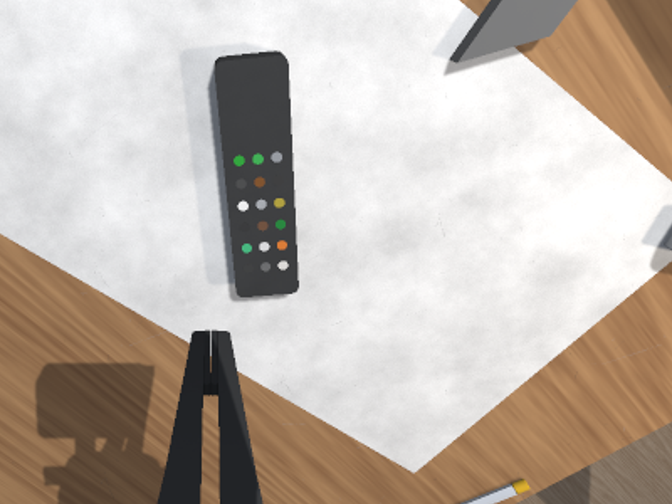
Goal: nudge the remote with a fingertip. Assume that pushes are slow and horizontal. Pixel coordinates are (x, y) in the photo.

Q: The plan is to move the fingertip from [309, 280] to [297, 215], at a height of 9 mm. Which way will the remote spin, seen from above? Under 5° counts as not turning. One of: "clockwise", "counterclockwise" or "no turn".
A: no turn
